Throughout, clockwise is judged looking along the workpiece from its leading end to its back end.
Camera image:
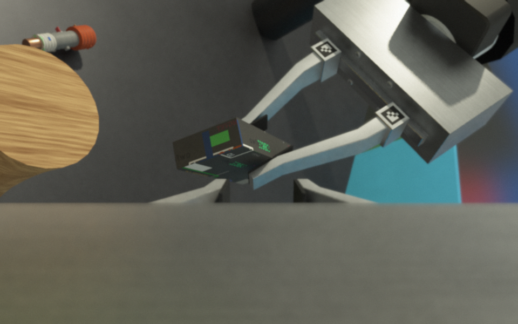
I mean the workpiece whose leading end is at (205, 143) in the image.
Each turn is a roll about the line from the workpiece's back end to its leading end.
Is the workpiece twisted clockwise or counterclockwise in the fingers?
clockwise
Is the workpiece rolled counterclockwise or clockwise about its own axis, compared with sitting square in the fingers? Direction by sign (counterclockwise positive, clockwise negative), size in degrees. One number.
-25.5
